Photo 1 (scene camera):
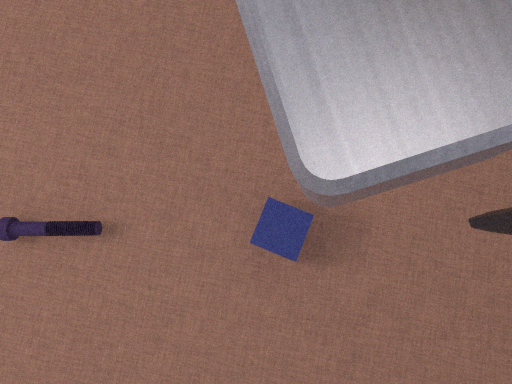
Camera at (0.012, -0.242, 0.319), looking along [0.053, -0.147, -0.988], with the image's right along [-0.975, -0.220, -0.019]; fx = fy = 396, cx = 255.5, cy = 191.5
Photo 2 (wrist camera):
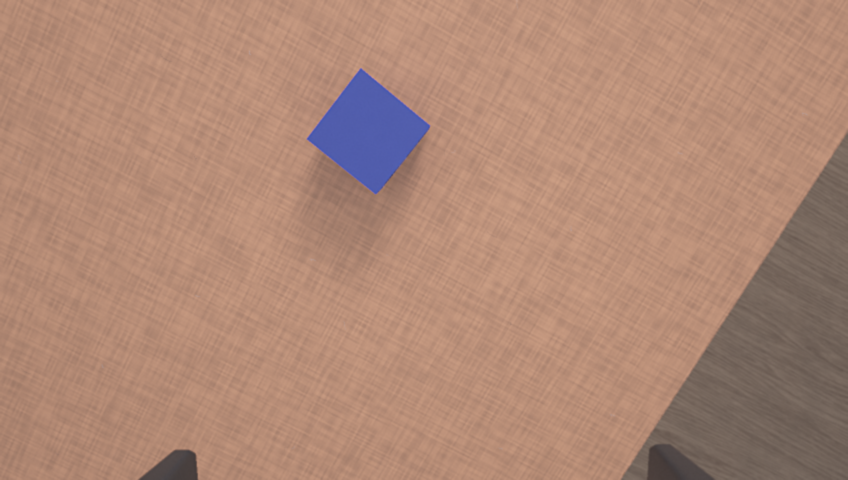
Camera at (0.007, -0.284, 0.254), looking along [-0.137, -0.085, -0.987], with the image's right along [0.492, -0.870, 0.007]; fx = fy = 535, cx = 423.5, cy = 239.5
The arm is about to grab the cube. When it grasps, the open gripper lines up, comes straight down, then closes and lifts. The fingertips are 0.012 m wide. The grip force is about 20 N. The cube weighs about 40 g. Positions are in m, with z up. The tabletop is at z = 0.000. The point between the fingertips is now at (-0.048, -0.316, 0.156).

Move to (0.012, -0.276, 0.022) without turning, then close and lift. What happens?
It's held firmly, and lifts cleanly.

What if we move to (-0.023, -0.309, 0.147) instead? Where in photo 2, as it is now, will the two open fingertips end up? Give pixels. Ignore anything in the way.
(239, 337) and (668, 332)

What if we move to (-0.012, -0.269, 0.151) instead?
(71, 201) and (537, 197)

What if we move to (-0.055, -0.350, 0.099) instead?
(361, 430) and (649, 427)

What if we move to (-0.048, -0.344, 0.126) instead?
(344, 454) and (690, 450)

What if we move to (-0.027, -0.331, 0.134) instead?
(330, 376) and (708, 372)
